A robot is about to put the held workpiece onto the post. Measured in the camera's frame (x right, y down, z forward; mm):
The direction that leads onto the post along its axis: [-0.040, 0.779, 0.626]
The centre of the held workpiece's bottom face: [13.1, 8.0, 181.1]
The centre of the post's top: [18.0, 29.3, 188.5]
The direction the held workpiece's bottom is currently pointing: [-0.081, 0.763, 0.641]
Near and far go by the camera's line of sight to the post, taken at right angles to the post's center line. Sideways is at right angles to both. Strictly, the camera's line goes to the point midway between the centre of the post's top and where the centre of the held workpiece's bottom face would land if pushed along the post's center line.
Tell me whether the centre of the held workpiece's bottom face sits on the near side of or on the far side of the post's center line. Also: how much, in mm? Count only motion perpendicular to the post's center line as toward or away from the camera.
6.6 mm to the far side
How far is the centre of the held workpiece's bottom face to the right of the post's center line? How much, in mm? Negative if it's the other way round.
-6.8
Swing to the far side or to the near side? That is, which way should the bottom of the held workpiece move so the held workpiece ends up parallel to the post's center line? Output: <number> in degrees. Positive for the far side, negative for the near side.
-0.9
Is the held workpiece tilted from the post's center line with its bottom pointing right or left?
Left
